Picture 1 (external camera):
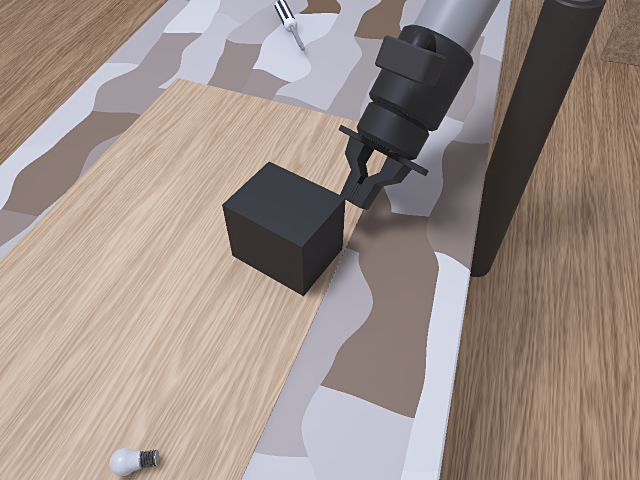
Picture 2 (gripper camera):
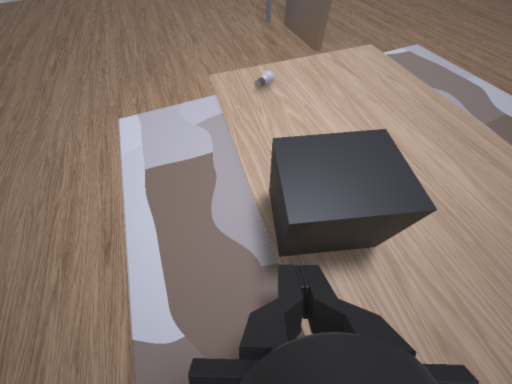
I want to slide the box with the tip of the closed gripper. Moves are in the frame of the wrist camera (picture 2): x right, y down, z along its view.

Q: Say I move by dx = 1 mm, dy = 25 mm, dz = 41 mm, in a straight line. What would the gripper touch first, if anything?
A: The table
